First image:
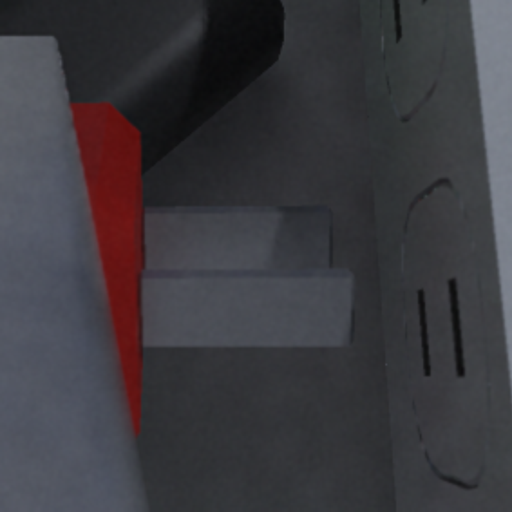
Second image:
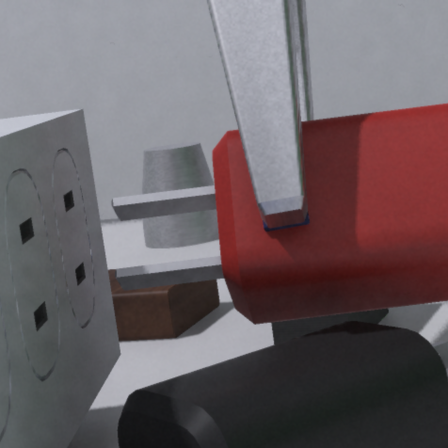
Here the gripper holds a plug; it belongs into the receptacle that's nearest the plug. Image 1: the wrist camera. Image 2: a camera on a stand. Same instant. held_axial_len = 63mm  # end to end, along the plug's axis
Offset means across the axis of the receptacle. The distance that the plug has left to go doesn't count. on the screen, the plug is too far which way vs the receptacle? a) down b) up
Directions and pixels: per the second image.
a
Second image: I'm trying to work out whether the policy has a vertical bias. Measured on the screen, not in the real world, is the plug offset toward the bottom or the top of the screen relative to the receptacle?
Bottom
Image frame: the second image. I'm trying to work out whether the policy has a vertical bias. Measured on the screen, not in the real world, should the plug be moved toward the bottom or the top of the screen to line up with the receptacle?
Top
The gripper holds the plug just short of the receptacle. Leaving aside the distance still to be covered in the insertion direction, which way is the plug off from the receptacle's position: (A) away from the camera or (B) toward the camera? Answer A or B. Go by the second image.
B
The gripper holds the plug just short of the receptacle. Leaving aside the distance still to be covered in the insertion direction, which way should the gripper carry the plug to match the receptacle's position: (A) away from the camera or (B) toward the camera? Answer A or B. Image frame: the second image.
A
